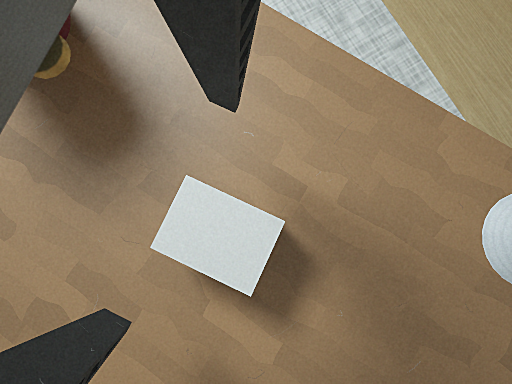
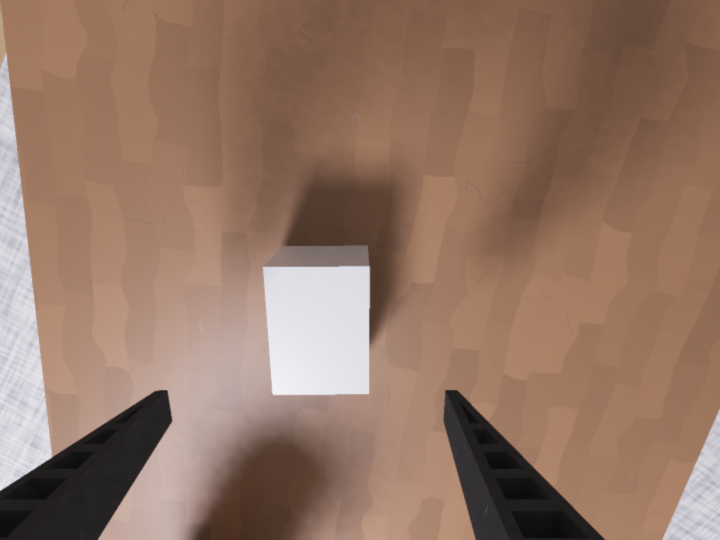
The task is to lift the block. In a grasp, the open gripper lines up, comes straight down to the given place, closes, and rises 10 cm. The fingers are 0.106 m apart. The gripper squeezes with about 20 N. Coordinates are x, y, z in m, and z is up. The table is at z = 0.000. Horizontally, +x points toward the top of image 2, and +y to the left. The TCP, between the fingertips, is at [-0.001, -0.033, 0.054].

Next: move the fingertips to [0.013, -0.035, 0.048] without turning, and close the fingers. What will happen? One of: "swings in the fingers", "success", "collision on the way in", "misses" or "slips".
misses

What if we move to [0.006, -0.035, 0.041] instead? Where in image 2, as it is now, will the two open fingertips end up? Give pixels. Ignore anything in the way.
[186, 373] and [443, 372]

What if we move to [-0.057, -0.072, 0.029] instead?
[290, 474] and [507, 474]

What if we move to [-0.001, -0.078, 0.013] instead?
[302, 354] and [519, 354]

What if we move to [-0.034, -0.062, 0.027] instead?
[267, 431] and [489, 431]
